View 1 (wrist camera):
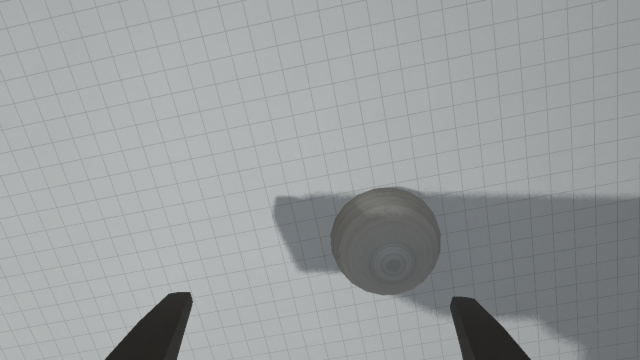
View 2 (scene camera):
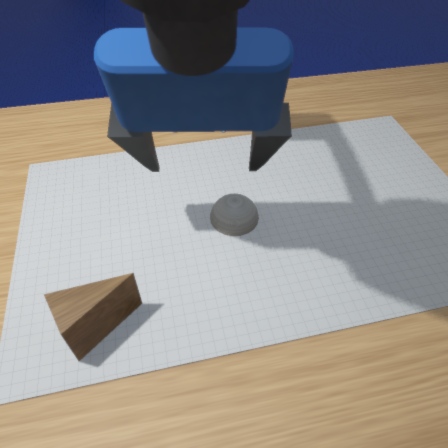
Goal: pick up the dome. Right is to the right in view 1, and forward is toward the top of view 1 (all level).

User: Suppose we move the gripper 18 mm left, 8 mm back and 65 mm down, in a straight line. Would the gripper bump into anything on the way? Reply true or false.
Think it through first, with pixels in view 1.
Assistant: Path of the gripper's tip: (321, 298) to (284, 234)
Height above the table: 57 mm to -8 mm
After 34 mm, a finger hits the dome at (401, 265).
Answer: true
